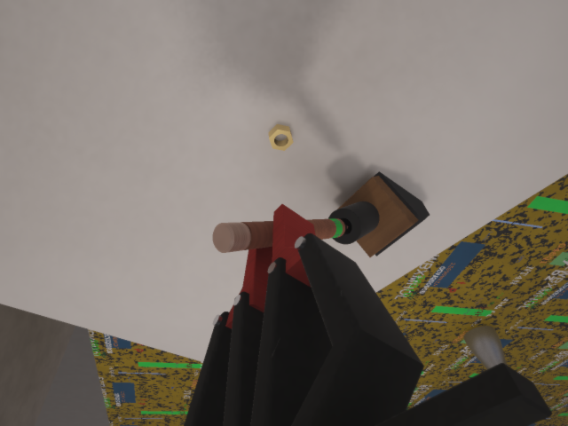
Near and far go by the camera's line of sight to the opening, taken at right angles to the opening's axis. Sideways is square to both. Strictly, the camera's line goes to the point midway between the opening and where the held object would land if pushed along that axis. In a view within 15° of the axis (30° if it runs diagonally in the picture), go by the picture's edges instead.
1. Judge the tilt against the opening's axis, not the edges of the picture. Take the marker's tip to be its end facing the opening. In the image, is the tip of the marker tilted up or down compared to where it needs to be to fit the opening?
down

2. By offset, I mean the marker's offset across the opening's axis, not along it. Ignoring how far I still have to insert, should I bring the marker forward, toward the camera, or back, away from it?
I should bring it back.

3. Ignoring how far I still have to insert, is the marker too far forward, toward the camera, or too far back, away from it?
It's too far forward.

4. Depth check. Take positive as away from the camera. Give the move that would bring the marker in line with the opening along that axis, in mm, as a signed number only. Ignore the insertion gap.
+7.8
